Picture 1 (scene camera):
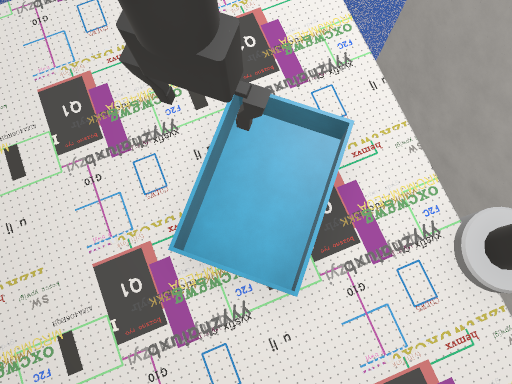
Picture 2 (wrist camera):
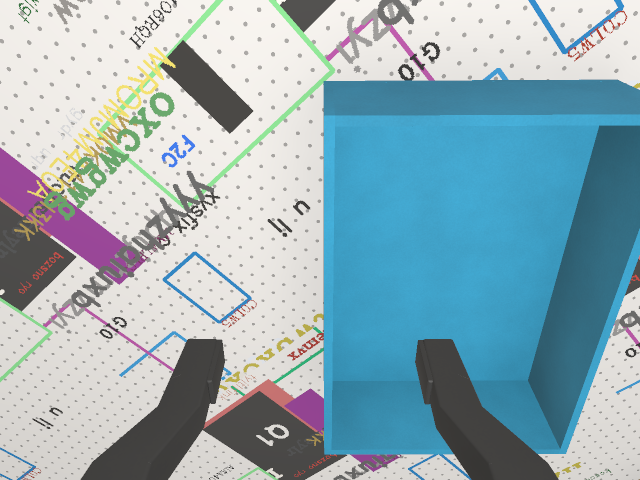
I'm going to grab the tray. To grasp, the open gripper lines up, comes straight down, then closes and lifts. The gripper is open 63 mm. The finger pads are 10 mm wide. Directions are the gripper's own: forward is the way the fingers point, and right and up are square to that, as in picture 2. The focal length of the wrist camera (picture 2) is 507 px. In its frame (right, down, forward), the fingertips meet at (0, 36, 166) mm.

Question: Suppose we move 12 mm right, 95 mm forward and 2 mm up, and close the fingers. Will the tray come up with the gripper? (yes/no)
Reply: yes
